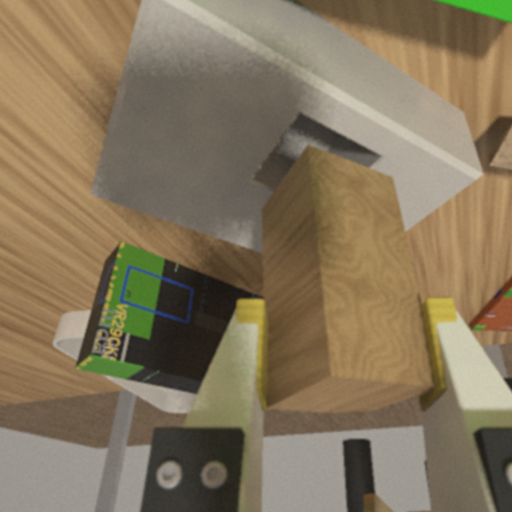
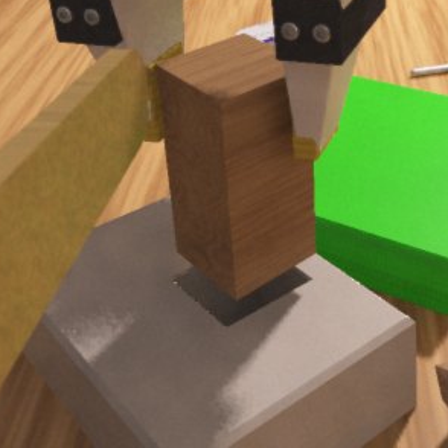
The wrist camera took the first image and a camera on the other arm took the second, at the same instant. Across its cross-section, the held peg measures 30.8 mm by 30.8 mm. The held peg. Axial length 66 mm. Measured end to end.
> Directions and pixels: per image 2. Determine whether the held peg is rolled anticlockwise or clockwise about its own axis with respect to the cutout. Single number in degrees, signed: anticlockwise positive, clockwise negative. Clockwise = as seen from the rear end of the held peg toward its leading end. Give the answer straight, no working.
3
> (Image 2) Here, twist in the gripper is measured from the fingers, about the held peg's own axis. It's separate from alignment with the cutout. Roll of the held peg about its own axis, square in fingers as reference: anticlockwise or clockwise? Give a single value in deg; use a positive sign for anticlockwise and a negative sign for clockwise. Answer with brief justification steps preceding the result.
Across its leading end, its midline runs from (205, 275) to (284, 231)
Square in the fingers, that would run from (226, 284) to (265, 224)
So it's rolled about 30° clockwise
Answer: -30
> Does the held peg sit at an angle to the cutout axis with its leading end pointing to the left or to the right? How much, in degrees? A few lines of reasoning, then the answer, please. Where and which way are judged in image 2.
Leading end at (246, 252)
50 mm back along its center line: (236, 114)
If it were straight, that would be at (230, 110)
The difference has a component of 5.8 px to the right
At about 3.52 px/mm, that's 5.8 / 3.52 = 1.6 mm
Its rear end leans asin(1.6 / 50) = 2° that way, so its leading end points to the left
Answer: left, 2°
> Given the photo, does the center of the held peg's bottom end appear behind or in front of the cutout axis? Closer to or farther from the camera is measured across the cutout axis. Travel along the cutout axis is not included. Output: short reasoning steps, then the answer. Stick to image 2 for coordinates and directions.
Image 2: leading end at (246, 252), cutout at (240, 278)
Image 1: leading end at (324, 193), cutout at (314, 169)
Let g be the gap along the axis, d the offset away from image 2's camera, and s the offset to the right in image 2
s ≈ 2.7 mm
In image 2 it looks 7.6 mm out along the axis: 0.8 g + 0.6 d = 7.6
In image 1 it looks 7.6 mm out along the axis: 0.69 g - 0.66 d - 0.3 s = 7.6
Solving: g = 10.7 mm, d = -1.6 mm
Answer: in front
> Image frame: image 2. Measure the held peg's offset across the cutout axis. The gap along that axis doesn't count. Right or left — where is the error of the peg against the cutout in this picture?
Right
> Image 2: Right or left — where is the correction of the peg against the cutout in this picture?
Left
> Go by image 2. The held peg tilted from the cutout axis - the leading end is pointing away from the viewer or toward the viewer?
away
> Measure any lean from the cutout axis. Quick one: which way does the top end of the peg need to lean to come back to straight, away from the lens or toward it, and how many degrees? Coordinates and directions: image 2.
Away from the lens, 3°
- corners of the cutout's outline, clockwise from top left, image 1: (299, 114), (381, 157), (325, 212), (251, 181)
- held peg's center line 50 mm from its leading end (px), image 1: (342, 338)
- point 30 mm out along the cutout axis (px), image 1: (317, 241)
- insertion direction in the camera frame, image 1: [0.00, -0.86, 0.51]
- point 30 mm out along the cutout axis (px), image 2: (231, 198)
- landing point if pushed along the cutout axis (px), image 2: (249, 280)
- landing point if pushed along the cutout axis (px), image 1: (323, 170)
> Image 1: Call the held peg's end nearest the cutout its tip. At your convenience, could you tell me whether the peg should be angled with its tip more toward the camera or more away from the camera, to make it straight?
Away
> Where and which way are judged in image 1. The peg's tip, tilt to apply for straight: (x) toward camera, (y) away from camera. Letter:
y
